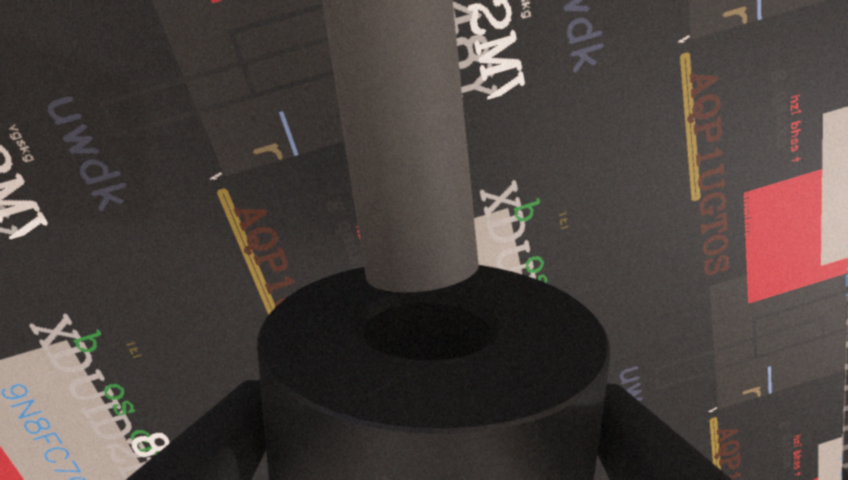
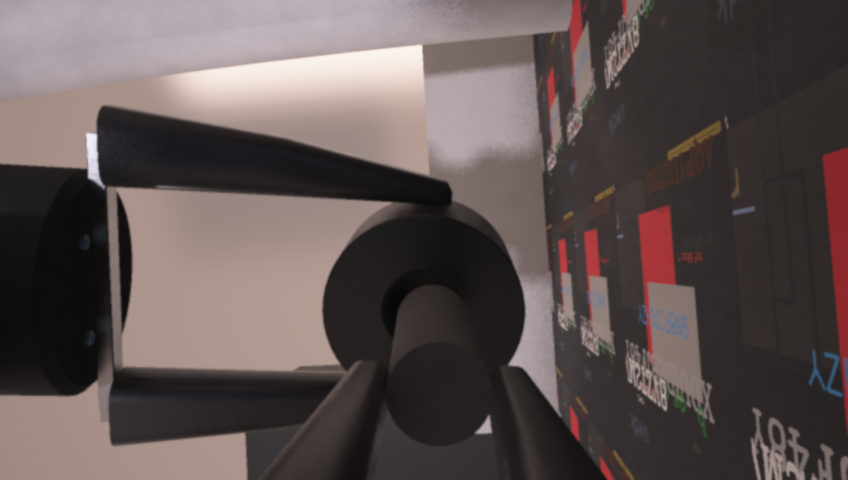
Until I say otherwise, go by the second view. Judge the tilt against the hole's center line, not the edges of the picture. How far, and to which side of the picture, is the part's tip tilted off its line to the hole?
2° to the left

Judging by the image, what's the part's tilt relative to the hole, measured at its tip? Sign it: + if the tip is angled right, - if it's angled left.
-2°

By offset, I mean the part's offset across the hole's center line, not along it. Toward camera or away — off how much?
1 mm toward the camera.

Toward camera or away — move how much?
1 mm away from the camera.

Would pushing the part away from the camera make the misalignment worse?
No

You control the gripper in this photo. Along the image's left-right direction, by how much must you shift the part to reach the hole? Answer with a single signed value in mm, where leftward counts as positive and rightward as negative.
+3 mm

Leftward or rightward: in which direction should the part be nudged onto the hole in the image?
Leftward

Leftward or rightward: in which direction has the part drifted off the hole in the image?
Rightward

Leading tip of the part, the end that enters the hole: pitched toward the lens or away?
Away

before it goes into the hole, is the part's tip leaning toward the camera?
no

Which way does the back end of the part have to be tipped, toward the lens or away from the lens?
Away from the lens
